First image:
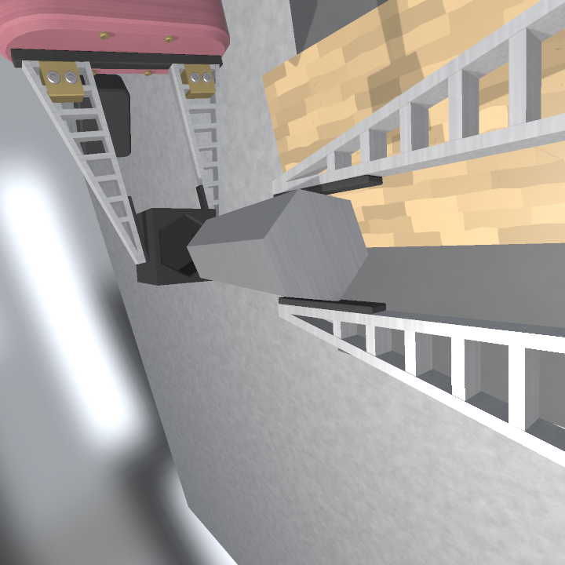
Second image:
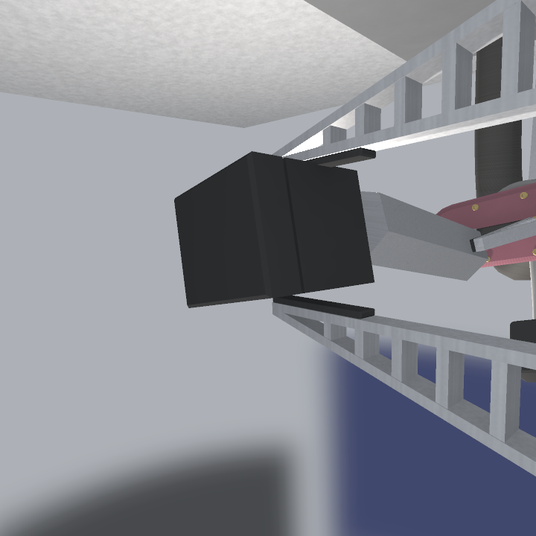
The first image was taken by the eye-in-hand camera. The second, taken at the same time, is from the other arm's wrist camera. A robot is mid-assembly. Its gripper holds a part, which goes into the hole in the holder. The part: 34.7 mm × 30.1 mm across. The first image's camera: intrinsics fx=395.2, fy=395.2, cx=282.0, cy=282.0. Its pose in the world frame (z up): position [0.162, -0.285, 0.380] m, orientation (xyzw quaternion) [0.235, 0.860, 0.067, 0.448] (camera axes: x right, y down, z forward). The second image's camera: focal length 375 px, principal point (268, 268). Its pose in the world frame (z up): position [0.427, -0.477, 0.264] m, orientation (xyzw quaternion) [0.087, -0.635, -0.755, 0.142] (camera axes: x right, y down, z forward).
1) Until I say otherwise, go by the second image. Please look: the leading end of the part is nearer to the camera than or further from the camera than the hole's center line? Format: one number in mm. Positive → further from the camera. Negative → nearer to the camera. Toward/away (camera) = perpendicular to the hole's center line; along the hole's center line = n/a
+5.1
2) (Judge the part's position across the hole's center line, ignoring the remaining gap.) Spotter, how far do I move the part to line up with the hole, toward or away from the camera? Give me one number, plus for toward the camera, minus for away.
+5.1 mm
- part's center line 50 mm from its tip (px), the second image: (413, 241)
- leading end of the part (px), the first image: (219, 250)
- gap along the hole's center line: 29.6 mm
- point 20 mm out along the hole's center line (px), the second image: (350, 238)
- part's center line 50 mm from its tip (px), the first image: (253, 249)
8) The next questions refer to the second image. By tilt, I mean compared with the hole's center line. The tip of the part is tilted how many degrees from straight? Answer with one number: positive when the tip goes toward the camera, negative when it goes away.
-2°
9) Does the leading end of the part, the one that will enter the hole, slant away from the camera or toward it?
away
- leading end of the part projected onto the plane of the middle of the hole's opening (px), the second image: (307, 224)
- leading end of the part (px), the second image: (354, 225)
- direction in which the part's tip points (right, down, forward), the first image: [-0.42, -0.06, 0.91]
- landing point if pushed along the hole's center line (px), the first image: (198, 252)
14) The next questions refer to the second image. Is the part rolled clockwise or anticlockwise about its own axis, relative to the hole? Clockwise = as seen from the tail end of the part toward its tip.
anticlockwise
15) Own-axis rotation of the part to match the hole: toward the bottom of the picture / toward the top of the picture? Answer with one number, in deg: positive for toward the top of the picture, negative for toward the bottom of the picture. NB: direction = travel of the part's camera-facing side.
+20
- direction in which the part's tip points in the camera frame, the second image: [-0.76, -0.09, -0.64]
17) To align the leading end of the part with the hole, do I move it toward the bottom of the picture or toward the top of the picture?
down
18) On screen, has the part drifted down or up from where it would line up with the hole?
Up
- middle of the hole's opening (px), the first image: (187, 245)
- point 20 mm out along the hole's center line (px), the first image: (201, 244)
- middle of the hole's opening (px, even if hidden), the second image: (317, 238)
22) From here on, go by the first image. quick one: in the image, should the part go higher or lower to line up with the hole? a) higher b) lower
a
